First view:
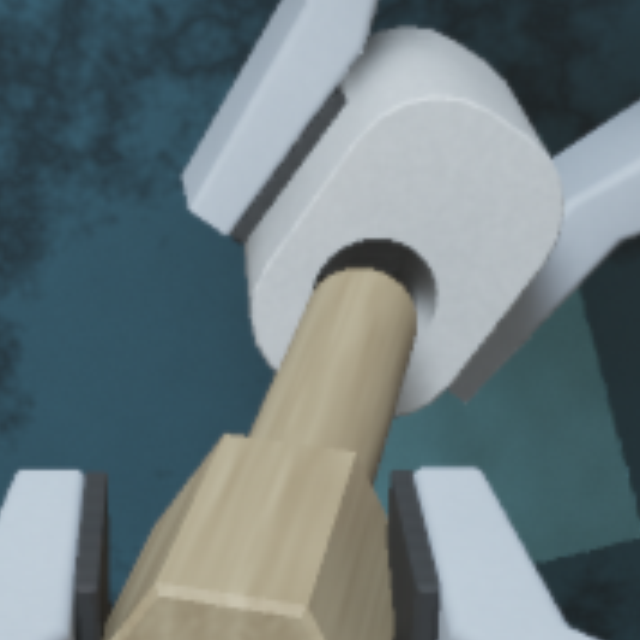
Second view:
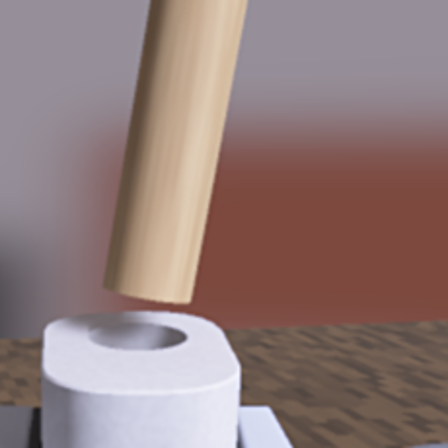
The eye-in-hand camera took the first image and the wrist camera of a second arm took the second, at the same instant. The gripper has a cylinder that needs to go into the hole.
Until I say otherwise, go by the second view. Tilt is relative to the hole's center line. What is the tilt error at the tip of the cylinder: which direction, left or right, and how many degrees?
Left, 9°
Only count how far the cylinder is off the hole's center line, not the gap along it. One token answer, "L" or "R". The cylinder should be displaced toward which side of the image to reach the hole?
L
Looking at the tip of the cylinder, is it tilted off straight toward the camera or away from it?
Toward
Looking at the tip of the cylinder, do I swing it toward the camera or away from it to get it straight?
Away
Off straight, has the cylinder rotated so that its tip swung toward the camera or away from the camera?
Toward the camera
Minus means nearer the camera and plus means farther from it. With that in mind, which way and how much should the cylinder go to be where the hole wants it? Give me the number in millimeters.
-1.3 mm
